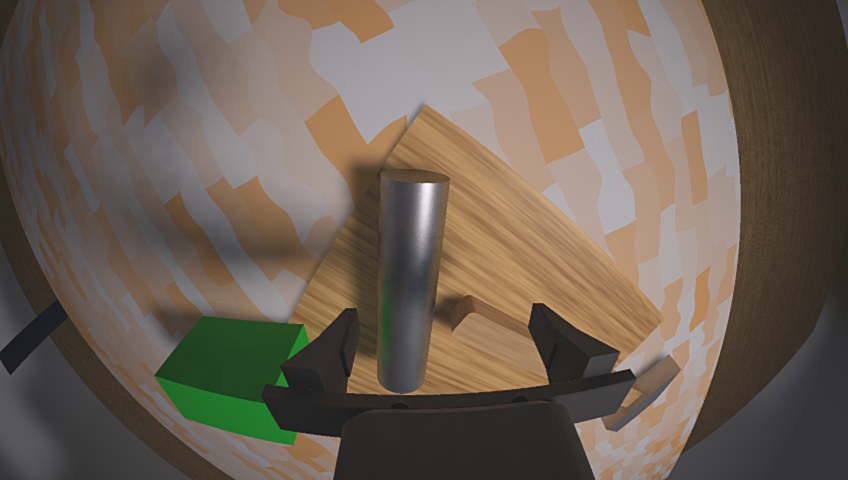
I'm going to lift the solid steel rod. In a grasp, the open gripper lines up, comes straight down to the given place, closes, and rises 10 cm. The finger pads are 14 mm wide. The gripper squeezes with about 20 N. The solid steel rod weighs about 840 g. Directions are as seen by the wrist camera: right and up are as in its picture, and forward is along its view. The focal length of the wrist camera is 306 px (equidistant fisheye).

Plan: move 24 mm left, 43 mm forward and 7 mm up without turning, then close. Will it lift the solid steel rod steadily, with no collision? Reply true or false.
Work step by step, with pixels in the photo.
Open fingertips: (334, 287) and (466, 286)
Their height above the table: 7 mm
Way in: clear.
The fingers overlap it by 25 mm from their tips.
Width at the pads: 33 mm
Once gripped, the pads press on it about 5° from head-on.
Weight: about 840 g
Center of mass: (406, 295), 1 mm horizontally from the middle of where it's gripped
The pads can hold that.
Answer: true

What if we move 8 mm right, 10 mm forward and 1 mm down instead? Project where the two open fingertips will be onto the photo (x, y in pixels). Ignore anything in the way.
(379, 316) and (537, 311)

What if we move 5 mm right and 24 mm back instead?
(357, 337) and (561, 329)
